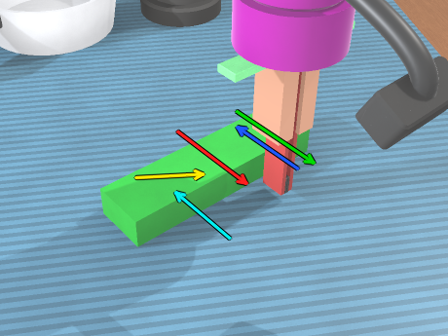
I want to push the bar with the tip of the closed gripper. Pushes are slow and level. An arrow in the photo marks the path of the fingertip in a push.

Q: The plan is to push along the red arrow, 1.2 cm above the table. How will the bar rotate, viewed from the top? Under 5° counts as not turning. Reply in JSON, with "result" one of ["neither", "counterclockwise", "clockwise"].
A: {"result": "clockwise"}
